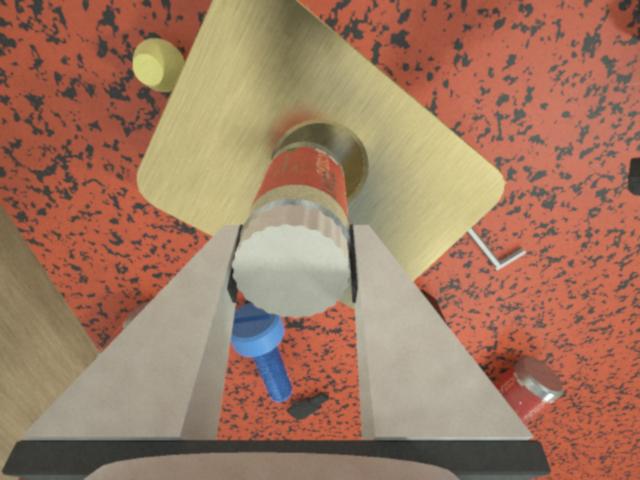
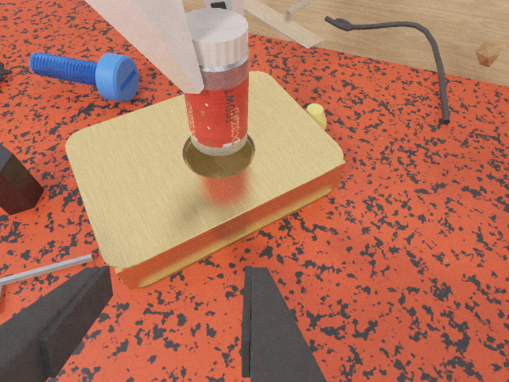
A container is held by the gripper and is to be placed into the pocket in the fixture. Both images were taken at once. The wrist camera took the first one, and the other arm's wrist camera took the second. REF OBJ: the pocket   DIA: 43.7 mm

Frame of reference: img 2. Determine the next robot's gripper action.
Move the container 7 mm to the near side. Then guide it straight in.
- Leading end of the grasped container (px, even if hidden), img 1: x=305, y=178
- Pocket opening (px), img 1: x=319, y=169
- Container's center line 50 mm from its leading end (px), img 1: x=297, y=232
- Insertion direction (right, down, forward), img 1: [-0.03, -0.55, 0.83]
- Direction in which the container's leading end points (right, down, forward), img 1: [0.02, -0.54, 0.84]
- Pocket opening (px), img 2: x=219, y=149
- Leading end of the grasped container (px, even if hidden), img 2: x=219, y=137
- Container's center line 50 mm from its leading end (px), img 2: x=215, y=70
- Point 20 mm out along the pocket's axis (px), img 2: x=216, y=127
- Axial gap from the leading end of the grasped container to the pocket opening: 4 mm
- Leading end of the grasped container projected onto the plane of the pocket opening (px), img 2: x=219, y=141
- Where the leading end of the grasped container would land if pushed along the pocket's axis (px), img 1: x=306, y=175
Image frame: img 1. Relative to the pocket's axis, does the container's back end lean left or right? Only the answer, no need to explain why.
Left
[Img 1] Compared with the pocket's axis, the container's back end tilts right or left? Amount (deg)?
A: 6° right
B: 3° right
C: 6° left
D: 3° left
D
